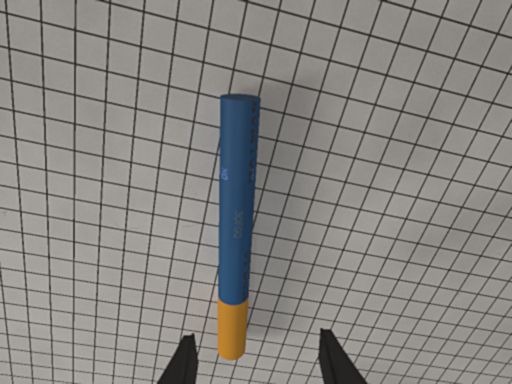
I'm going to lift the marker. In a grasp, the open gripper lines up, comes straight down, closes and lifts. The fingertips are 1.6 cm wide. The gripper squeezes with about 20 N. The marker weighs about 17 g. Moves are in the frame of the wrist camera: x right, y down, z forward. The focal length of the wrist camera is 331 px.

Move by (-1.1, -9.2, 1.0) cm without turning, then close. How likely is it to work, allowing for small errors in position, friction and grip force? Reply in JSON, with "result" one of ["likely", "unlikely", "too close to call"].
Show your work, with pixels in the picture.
Open fingertips: (174, 110) and (286, 106)
Their height above the table: 0.4 cm
Way in: clear.
The fingers overlap it by 1.2 cm from their tips.
Width at the pads: 1.6 cm
Once gripped, the pads press on it head-on.
Weight: about 17 g
Center of mass: (235, 246), 6.5 cm horizontally from the middle of where it's gripped
The pads can hold that.
Answer: {"result": "likely"}

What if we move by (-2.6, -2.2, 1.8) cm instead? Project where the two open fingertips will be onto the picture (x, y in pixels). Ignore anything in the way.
(144, 276) and (251, 271)
